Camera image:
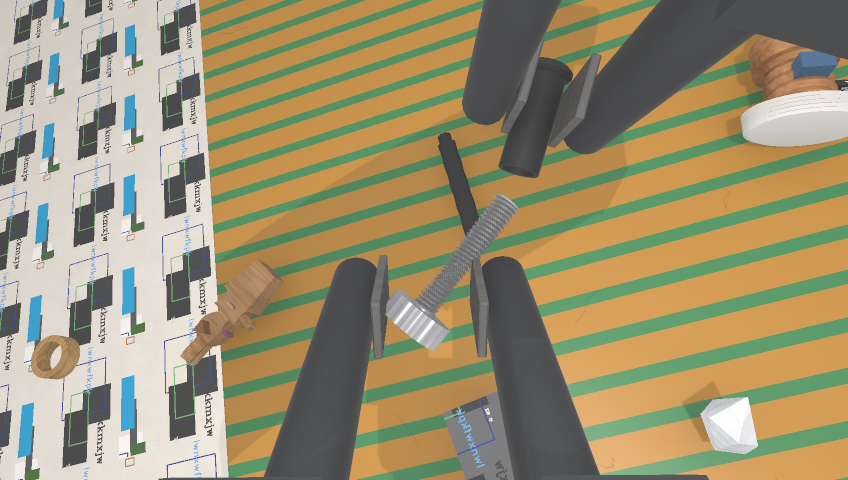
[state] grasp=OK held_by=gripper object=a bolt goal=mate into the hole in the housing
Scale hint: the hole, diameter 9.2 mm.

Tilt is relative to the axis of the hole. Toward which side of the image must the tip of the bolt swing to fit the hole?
Left
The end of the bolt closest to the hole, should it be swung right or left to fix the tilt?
It should be swung left.
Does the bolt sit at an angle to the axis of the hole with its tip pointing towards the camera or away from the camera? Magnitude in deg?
away, 3°
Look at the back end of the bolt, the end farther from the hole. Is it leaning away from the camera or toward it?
Toward it
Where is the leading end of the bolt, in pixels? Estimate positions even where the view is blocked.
(508, 201)
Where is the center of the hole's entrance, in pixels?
(518, 171)
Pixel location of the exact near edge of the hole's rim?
(519, 168)
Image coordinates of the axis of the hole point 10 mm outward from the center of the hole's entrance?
(508, 204)
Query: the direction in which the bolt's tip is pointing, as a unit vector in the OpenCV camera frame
[0.62, -0.79, 0.03]
